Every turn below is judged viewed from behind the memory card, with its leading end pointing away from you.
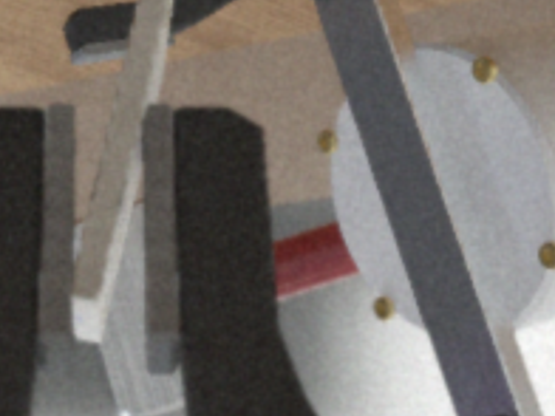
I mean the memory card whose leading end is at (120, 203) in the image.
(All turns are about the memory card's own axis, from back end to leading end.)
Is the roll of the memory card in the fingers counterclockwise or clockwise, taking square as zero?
clockwise

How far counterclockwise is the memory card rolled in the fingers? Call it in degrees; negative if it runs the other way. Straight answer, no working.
-13
